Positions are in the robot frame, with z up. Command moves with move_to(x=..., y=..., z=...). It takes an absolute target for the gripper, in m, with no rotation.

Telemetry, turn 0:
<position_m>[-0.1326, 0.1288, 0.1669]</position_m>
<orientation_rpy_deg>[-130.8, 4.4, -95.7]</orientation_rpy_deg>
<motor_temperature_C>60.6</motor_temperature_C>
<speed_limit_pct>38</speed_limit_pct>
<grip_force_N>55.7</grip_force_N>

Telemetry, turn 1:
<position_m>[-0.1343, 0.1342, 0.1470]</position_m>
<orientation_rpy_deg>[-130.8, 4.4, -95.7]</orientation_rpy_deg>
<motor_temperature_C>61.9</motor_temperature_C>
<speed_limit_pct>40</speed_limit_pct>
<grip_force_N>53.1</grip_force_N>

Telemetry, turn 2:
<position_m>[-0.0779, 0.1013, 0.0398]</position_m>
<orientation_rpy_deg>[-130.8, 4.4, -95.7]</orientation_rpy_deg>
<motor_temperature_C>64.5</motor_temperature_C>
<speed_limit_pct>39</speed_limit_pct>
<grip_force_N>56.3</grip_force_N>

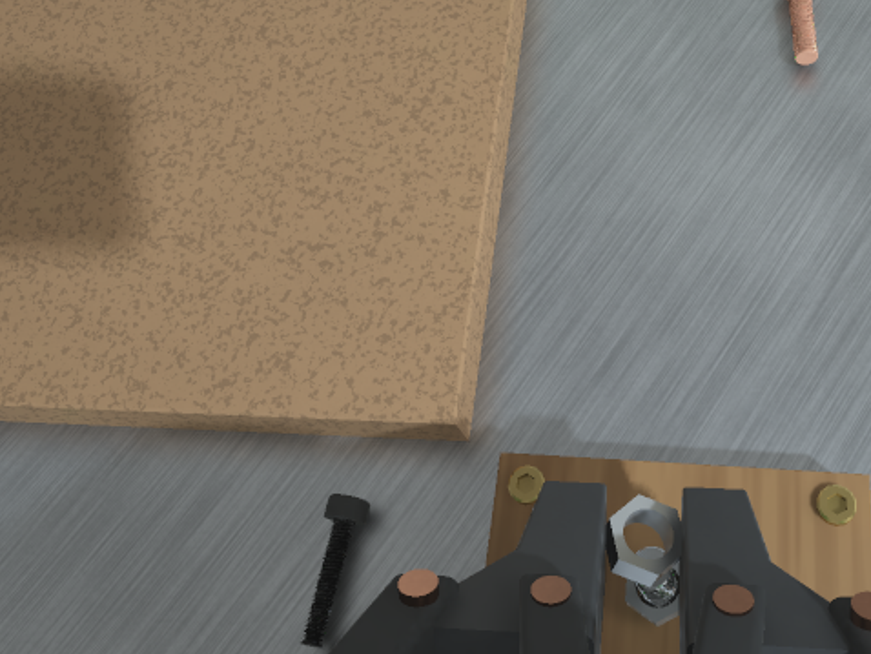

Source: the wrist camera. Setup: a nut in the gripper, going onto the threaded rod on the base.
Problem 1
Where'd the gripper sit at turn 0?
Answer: [-0.1326, 0.1288, 0.1669]
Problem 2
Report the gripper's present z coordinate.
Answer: 0.0398
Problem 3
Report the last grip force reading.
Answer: 56.3 N
